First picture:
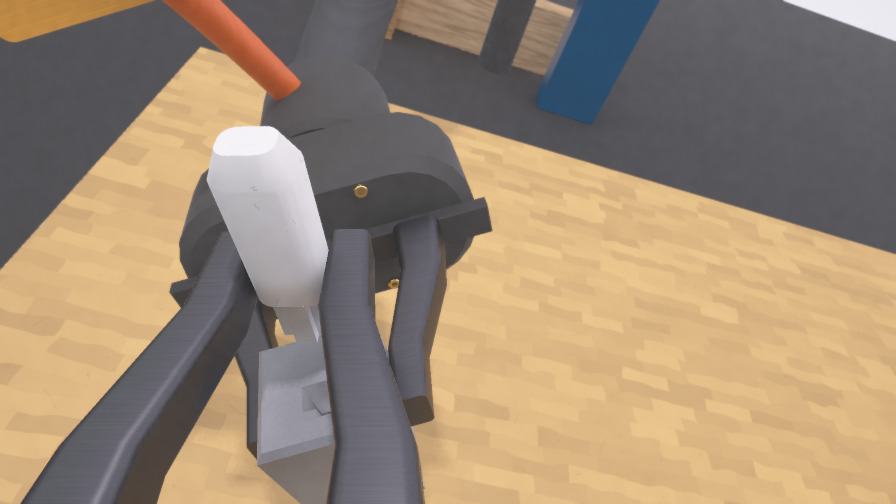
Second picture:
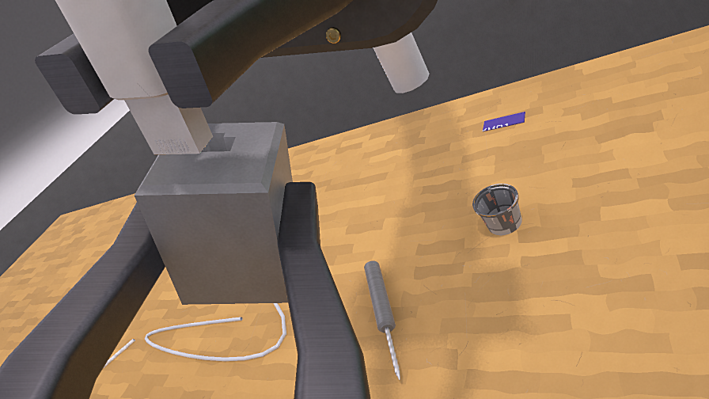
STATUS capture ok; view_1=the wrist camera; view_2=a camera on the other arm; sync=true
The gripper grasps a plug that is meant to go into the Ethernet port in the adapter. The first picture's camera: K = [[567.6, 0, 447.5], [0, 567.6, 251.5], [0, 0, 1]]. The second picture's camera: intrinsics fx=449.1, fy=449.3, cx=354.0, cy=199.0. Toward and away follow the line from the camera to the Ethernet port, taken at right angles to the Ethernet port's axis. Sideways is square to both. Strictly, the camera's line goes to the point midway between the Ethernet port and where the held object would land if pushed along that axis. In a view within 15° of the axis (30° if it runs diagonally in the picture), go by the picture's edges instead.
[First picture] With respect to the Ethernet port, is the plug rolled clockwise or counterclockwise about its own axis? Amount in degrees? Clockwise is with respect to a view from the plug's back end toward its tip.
clockwise, 12 degrees
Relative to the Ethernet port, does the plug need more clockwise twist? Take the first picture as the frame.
No.
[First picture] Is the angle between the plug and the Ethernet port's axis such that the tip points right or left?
left
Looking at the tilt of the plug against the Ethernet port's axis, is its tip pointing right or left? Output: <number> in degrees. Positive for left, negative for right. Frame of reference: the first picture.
8
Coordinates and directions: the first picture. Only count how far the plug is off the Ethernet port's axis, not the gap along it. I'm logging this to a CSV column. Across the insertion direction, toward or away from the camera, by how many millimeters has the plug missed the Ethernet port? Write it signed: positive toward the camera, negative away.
-13.2
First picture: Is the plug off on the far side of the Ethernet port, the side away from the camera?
Yes
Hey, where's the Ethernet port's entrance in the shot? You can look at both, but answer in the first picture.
x=325, y=393
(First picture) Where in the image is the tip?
x=311, y=324
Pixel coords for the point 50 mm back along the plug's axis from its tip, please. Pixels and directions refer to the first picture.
x=254, y=163
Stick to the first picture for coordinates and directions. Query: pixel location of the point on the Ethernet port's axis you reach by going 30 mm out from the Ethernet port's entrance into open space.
x=276, y=324
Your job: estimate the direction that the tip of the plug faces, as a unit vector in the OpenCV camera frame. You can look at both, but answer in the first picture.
[0.03, 0.68, 0.73]
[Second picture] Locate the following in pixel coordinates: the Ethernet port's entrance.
x=210, y=144
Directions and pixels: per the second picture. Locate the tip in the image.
x=184, y=146
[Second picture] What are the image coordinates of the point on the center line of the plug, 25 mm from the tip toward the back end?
x=130, y=35
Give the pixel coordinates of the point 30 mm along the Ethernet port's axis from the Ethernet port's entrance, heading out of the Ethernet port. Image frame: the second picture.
x=178, y=28
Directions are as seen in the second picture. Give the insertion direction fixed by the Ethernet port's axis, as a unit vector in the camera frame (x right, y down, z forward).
[0.03, 0.77, 0.64]
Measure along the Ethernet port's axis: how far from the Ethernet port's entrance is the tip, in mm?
8.8 mm
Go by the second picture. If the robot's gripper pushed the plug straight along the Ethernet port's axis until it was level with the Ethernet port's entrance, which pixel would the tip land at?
x=194, y=177
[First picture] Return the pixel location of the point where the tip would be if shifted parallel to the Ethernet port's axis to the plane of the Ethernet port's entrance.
x=323, y=343
